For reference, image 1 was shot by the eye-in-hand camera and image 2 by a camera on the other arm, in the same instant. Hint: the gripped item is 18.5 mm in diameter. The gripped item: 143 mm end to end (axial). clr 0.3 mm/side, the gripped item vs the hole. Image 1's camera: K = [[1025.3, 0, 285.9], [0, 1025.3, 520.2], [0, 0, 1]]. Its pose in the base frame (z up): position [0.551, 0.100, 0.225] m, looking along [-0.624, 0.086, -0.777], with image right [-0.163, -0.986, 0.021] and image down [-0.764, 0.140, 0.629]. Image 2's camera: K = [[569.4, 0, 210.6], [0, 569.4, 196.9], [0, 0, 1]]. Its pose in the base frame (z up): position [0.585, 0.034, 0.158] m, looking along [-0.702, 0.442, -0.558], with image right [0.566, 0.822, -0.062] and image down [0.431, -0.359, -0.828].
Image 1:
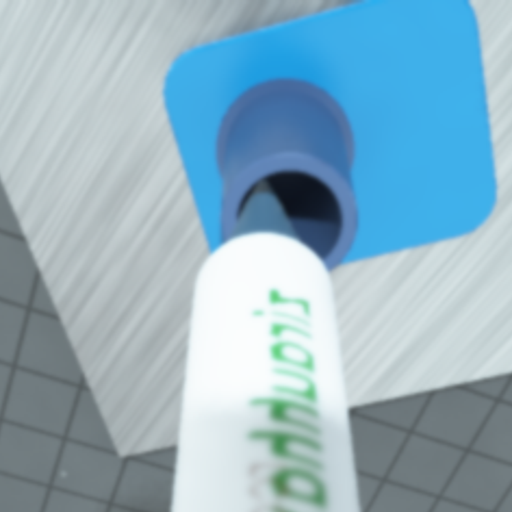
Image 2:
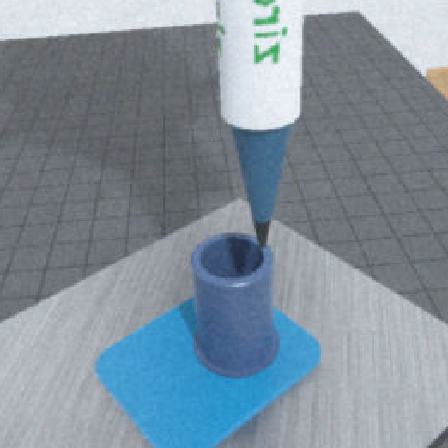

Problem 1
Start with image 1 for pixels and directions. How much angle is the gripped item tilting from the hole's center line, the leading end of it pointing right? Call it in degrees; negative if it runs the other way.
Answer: 0
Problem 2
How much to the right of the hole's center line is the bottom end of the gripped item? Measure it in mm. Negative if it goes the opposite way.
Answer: -4
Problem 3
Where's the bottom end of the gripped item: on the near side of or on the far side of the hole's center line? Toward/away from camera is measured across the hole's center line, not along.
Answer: near side
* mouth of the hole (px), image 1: (289, 222)
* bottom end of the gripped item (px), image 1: (262, 185)
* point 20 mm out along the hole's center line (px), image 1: (292, 272)
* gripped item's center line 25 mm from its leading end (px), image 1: (263, 249)
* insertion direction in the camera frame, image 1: [-0.02, -0.63, 0.78]
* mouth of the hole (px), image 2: (231, 257)
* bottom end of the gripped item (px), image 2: (262, 246)
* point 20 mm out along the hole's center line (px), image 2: (228, 201)
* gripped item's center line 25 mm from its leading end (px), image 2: (261, 168)
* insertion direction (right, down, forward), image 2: [0.06, 0.83, 0.56]
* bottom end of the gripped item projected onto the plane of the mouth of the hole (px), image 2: (263, 272)
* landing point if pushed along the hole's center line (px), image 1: (262, 164)
